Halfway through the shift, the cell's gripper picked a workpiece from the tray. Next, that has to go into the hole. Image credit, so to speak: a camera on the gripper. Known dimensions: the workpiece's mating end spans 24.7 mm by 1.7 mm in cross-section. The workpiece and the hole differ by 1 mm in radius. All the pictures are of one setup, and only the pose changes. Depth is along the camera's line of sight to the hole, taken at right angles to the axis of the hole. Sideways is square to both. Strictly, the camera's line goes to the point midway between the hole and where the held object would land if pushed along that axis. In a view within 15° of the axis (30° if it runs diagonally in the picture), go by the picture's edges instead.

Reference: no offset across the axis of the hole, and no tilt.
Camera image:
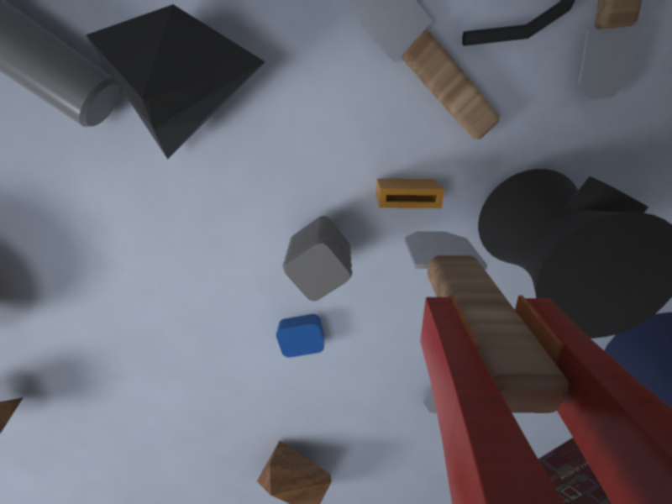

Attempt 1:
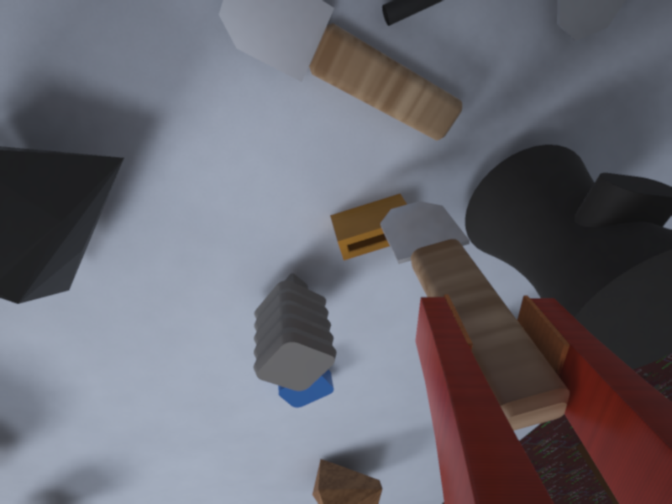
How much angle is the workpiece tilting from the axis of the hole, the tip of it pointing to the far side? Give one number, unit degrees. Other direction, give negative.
0

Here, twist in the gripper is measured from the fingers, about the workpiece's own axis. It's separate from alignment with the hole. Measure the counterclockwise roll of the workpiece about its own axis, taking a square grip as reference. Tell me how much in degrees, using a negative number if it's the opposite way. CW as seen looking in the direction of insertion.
+14

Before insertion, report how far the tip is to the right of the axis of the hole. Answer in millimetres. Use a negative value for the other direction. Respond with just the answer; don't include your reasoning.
+15.8

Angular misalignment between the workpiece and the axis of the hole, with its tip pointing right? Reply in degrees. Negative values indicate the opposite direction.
0

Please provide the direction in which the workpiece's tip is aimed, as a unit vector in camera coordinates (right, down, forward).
[-0.16, -0.59, 0.79]

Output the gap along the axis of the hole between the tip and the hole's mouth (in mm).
0.2 mm

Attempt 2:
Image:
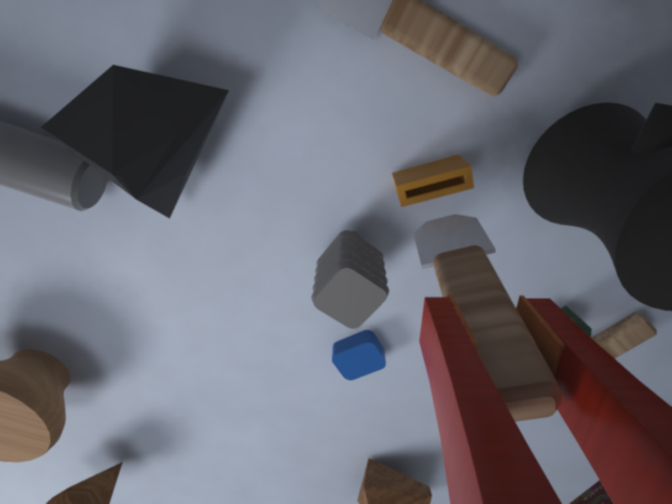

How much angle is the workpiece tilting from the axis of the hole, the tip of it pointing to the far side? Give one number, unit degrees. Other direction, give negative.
-2

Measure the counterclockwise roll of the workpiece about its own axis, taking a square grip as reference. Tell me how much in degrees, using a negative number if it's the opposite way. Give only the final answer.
+18

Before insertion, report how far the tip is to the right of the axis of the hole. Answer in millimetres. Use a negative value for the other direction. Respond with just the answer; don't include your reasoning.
-4.5

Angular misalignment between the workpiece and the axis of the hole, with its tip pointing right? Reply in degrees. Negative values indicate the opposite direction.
+3

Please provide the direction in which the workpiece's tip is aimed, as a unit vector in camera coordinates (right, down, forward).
[0.05, -0.51, 0.86]

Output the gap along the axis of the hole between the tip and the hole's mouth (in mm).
22.2 mm

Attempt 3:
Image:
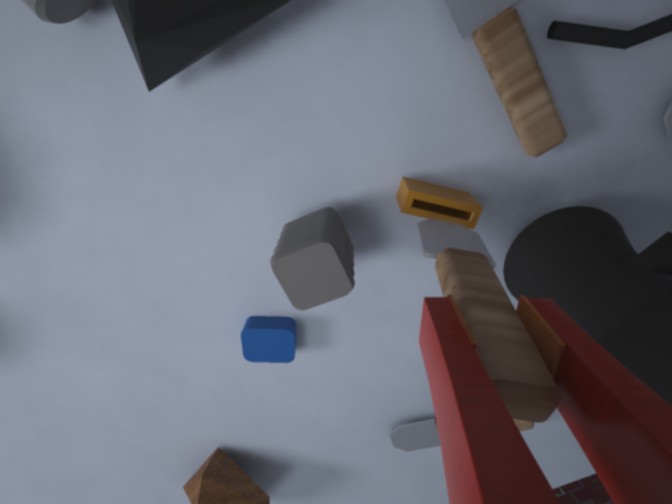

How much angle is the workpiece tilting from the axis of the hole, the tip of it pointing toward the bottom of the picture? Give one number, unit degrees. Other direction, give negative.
-3

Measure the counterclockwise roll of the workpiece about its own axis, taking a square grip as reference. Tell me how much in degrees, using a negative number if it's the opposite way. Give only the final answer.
-8

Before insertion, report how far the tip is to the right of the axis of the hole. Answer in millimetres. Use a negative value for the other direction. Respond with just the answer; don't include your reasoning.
-1.5

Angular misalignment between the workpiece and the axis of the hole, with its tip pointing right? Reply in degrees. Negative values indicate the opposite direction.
+3

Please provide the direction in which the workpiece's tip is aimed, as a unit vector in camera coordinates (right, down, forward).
[0.07, -0.49, 0.87]

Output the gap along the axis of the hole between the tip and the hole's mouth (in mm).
10.3 mm

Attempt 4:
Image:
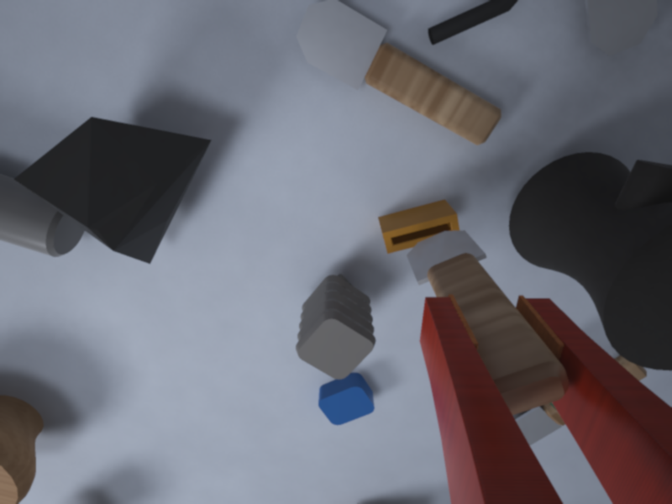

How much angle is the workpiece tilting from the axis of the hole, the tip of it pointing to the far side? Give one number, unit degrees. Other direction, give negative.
+2

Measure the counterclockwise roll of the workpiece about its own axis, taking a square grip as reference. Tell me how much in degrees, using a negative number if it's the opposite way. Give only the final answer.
+26

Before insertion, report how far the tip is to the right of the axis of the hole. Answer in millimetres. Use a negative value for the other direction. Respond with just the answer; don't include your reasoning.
+3.1

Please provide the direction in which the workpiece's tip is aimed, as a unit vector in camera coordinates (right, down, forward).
[0.01, -0.39, 0.92]

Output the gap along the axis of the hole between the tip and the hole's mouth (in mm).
10.7 mm

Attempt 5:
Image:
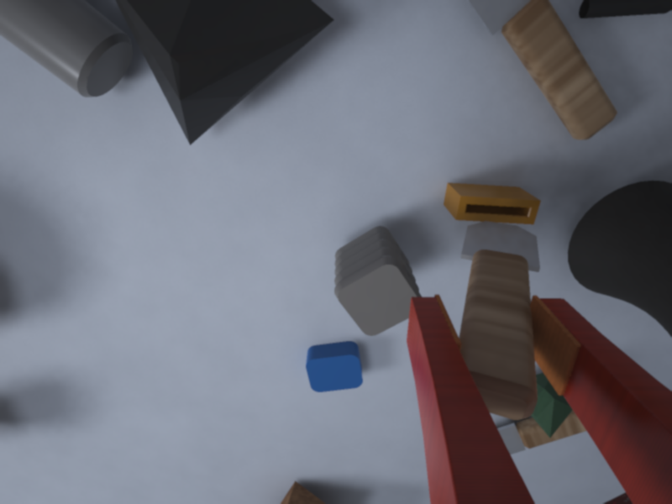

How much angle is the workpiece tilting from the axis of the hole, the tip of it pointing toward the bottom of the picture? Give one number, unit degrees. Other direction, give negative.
-5

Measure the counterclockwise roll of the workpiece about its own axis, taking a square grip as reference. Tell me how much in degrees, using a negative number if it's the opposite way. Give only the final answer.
+1

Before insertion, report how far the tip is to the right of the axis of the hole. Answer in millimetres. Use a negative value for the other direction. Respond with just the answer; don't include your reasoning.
-1.7

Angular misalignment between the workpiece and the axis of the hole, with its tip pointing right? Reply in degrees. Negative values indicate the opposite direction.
+21

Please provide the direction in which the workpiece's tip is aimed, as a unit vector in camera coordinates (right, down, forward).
[0.37, -0.47, 0.80]

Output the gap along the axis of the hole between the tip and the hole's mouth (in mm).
9.2 mm

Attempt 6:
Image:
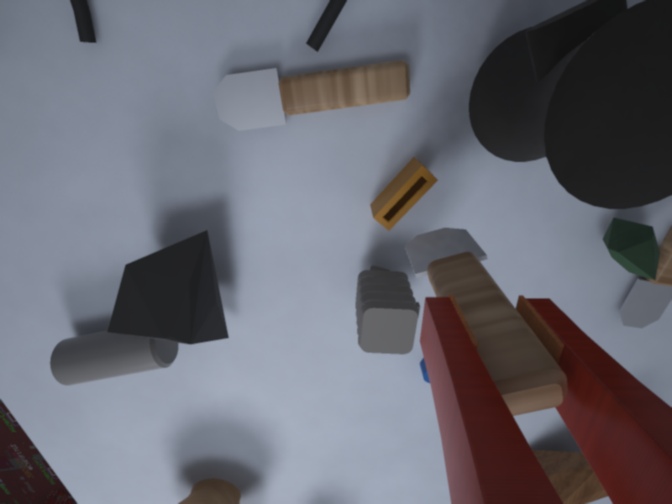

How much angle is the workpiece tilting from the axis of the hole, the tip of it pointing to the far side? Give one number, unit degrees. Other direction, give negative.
0

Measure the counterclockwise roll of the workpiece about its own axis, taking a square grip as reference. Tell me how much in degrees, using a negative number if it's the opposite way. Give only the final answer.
+18

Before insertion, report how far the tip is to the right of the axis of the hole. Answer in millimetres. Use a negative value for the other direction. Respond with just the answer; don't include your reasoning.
+3.0

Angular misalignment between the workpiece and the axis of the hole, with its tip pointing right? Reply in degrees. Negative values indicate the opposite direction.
0

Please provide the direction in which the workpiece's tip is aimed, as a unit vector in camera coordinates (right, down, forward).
[0.01, -0.42, 0.91]

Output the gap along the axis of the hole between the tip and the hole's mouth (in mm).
28.6 mm

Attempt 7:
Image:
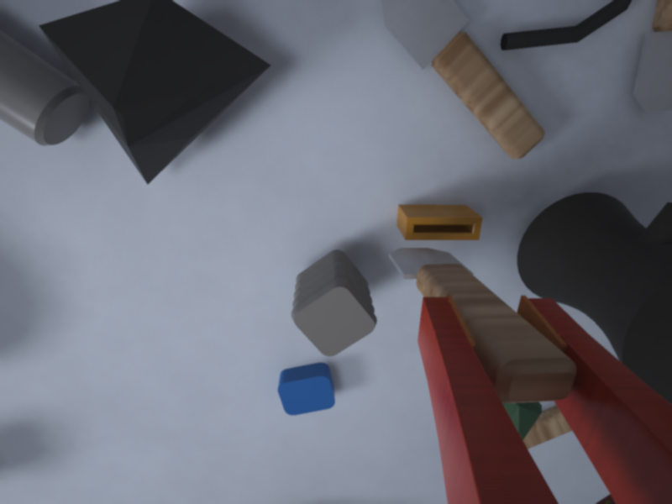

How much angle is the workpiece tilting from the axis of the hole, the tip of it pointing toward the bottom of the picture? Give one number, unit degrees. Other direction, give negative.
+4

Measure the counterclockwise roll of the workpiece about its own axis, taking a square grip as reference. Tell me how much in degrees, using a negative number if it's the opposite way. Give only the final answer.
-1

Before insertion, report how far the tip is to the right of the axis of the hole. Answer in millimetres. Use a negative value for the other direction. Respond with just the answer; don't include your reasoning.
-15.4

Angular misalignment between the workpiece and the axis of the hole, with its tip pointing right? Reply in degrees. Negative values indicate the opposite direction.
-3

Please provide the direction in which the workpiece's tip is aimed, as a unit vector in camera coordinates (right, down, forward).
[-0.09, -0.31, 0.95]

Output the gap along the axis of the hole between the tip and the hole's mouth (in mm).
10.0 mm
